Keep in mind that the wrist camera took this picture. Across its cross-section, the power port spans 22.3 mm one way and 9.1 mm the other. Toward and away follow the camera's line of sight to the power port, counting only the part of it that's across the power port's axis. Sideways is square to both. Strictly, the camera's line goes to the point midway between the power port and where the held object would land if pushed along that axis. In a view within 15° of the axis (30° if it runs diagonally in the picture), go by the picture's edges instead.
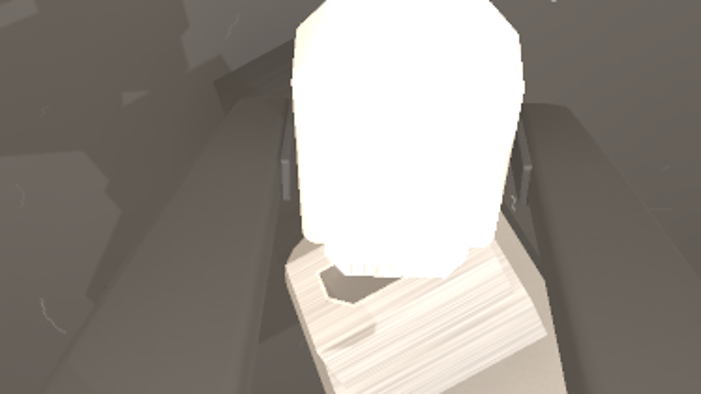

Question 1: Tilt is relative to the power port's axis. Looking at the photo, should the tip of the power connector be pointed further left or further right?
It should be pointed further right.
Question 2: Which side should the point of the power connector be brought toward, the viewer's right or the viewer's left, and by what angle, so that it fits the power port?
The viewer's right, 17°
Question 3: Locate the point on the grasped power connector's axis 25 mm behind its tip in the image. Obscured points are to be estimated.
[401, 157]
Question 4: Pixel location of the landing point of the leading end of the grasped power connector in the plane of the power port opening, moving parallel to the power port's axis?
[413, 283]
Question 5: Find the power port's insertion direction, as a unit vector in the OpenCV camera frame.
[0.35, 0.65, 0.67]
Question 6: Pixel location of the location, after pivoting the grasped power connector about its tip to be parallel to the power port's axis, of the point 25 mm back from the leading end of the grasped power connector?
[336, 155]
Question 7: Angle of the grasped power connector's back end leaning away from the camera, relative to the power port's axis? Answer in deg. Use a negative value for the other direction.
-13
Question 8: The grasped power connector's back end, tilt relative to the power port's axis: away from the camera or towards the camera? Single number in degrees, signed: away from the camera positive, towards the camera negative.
-13
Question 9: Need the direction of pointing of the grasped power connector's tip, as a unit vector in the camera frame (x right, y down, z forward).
[0.00, 0.64, 0.76]
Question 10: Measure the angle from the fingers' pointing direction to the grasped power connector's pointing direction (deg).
70
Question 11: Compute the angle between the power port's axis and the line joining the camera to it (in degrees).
38
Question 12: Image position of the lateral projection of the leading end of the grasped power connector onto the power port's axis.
[367, 230]
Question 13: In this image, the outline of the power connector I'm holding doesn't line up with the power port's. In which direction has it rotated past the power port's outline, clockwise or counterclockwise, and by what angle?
Clockwise, 22°.
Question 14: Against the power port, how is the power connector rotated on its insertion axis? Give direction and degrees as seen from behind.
Clockwise 22°
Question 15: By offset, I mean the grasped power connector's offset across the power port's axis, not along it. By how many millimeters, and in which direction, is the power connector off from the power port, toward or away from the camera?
7 mm toward the camera
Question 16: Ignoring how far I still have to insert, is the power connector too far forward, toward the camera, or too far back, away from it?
It's too far forward.
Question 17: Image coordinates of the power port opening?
[386, 261]
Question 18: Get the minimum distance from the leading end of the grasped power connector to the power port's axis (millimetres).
7
